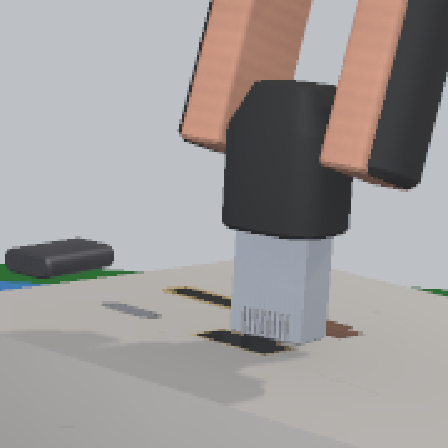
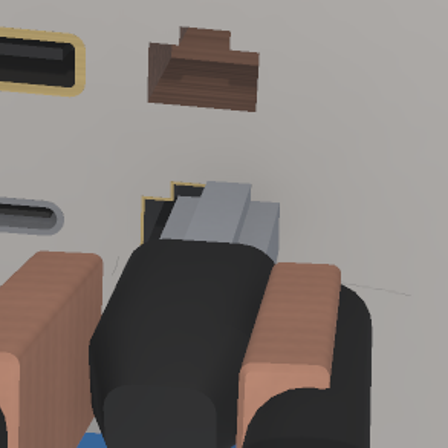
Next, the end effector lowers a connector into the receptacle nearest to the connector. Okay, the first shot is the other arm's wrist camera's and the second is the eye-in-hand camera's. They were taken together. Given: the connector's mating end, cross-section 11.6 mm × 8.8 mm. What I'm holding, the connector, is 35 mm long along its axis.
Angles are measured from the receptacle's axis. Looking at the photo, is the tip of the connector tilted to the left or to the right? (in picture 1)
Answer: To the right.
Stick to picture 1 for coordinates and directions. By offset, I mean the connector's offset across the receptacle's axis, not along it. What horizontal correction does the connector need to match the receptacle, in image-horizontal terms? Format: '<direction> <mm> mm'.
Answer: left 4.6 mm
